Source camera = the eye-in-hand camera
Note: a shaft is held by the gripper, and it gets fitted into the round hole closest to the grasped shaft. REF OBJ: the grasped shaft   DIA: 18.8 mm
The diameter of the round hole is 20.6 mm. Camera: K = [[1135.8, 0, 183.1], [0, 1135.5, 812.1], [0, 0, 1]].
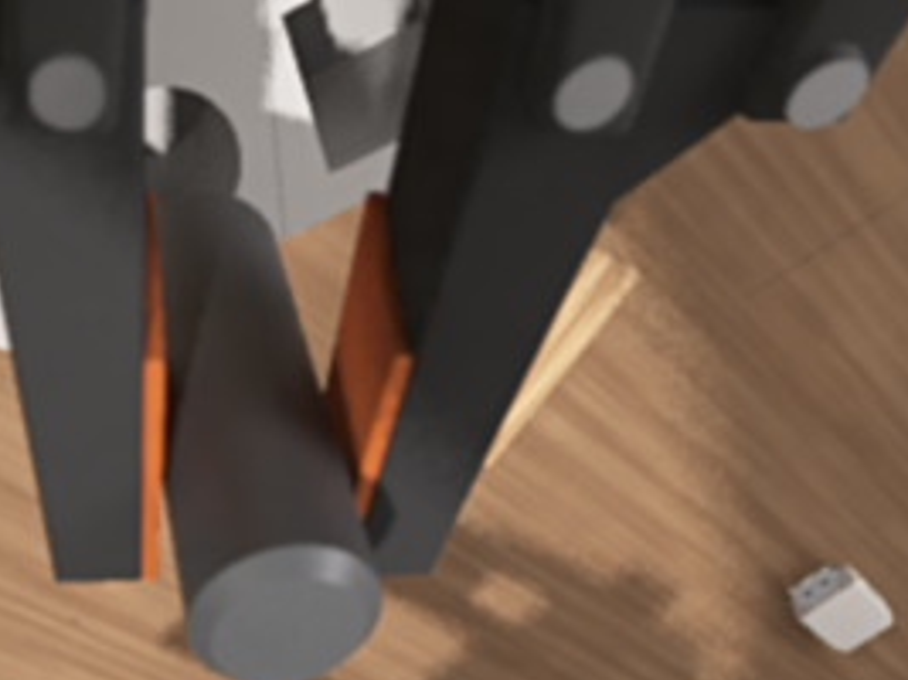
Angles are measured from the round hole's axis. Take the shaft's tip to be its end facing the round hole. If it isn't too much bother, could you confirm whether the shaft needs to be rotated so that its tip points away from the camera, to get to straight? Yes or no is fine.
Yes
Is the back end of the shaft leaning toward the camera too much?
No
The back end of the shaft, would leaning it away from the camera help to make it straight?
No
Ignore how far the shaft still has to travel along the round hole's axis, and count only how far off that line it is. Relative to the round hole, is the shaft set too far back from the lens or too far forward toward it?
Too far back from the lens, 1 mm.
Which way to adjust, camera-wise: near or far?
Near.
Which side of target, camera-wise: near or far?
Far.
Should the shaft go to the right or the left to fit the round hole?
It should go to the left.
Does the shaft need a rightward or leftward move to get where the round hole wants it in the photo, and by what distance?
Leftward, 1 mm
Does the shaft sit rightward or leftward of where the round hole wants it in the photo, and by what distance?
Rightward, 1 mm
